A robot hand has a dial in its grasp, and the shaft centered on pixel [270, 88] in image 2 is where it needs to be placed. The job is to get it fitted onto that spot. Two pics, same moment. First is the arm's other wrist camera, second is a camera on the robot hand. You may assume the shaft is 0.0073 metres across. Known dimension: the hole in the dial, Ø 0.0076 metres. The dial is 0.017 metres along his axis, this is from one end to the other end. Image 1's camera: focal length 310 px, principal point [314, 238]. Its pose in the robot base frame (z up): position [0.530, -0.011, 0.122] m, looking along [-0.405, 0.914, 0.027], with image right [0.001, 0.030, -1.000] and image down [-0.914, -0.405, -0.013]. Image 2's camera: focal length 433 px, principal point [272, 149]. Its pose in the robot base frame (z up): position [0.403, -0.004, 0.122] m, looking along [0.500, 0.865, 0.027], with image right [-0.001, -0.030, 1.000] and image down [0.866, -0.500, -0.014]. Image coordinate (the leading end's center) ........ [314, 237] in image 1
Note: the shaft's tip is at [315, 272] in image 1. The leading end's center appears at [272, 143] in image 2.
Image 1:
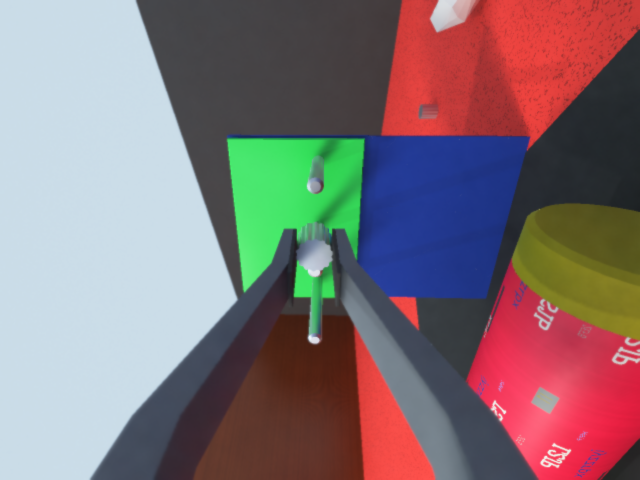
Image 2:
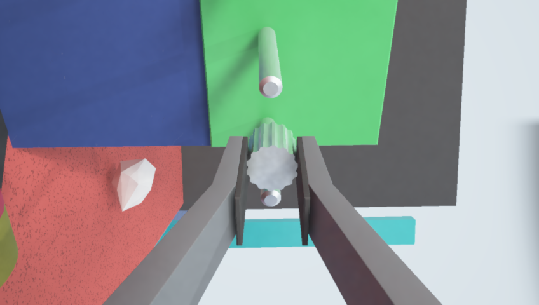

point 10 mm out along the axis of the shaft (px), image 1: [314, 283]
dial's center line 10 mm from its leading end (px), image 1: [314, 247]
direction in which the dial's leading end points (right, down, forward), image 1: [0.00, -0.45, 0.89]
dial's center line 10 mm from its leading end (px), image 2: [272, 157]
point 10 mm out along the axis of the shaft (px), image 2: [271, 102]
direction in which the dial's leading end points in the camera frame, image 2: [0.00, -0.45, 0.89]
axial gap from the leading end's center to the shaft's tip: 1 mm
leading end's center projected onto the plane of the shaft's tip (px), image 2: [272, 142]
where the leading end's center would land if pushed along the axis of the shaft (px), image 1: [314, 236]
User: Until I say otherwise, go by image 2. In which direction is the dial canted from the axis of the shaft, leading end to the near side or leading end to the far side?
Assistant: far side
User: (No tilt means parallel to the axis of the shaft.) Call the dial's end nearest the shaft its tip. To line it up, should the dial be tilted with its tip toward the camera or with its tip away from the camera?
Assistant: Tilt it 3° with its tip toward the camera.
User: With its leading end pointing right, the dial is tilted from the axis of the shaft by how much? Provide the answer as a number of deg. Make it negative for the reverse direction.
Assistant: 2
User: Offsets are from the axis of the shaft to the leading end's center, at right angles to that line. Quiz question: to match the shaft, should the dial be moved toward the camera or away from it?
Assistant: Toward it
